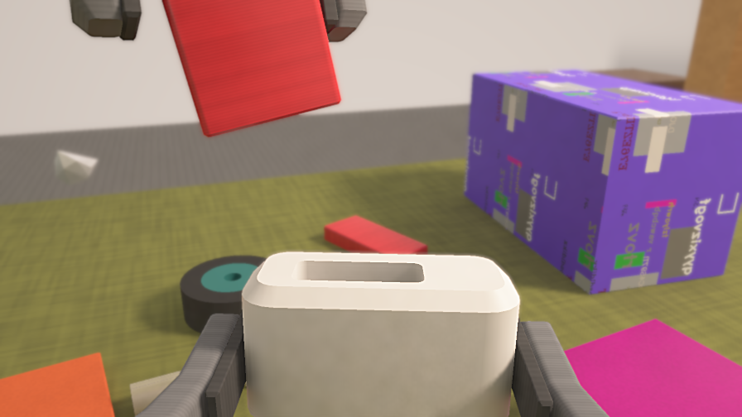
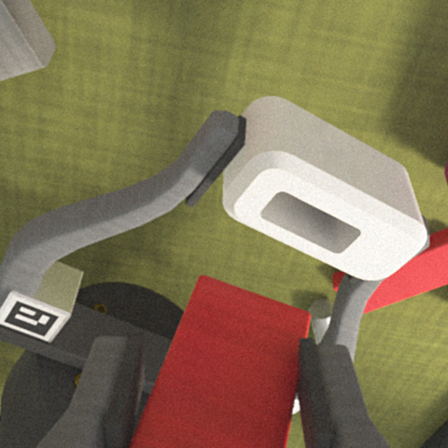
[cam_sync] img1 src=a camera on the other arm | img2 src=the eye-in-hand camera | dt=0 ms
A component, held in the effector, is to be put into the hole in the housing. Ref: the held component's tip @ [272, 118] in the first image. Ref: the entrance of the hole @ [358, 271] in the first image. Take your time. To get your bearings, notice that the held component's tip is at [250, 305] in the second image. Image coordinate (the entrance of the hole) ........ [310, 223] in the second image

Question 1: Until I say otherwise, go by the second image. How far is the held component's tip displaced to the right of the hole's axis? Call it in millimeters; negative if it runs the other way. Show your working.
Tip at [250, 305], hole at [310, 223]
Gap along the axis ≈ 25.0 mm
Pushed straight in, it lands at [249, 210]
Its miss has a component of 60.3 px left
Scale that way ≈ 4.96 px/mm
Offset = 60.3 / 4.96 = 12.2 mm
=> -12.2

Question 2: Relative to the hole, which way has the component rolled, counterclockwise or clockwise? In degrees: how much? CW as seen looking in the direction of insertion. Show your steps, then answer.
Across its tip, its midline runs from [198, 286] to [303, 324]
Matched to the hole, that would run from [204, 275] to [295, 334]
So it's rolled about 18° counterclockwise
=> counterclockwise, 18 degrees

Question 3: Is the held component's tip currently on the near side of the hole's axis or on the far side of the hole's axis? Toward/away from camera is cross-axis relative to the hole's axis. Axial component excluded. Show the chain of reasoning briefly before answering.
The second image: tip at [250, 305], hole at [310, 223]
The first image: tip at [272, 118], hole at [358, 271]
Let g be the gap along the axis, d the offset away from the second image's camera, and s the offset to the right in the second image
s ≈ -12.2 mm
In the second image it looks 12.7 mm out along the axis: 0.67 g + 0.74 d + 0.05 s = 12.7
In the first image it looks 21.9 mm out along the axis: 0.93 g - 0.31 d + 0.22 s = 21.9
Solving: g = 24.9 mm, d = -4.6 mm
=> near side

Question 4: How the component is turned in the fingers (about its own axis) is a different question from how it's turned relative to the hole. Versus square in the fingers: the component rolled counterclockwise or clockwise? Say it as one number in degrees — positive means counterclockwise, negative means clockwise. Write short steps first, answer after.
Across its tip, its midline runs from [198, 286] to [303, 324]
Square in the fingers, that would run from [197, 295] to [306, 316]
So it's rolled about 12° clockwise
=> -12

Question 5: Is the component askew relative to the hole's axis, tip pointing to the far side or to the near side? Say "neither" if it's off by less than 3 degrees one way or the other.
far side

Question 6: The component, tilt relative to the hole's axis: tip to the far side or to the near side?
far side

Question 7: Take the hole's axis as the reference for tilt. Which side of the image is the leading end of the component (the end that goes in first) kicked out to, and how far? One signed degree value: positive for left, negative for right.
-12°

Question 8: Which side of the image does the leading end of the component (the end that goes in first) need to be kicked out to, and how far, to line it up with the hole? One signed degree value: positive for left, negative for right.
12°
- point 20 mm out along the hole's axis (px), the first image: [359, 149]
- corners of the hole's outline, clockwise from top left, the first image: [297, 260], [421, 263], [425, 282], [289, 279]
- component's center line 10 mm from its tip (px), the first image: [254, 48]
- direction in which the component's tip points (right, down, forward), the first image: [0.21, 0.93, 0.31]
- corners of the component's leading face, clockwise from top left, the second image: [202, 274], [309, 312], [298, 335], [194, 299]
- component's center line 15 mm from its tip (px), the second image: [230, 372]
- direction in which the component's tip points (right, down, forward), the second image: [0.25, -0.57, 0.78]
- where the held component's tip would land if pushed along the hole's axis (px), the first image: [278, 278]
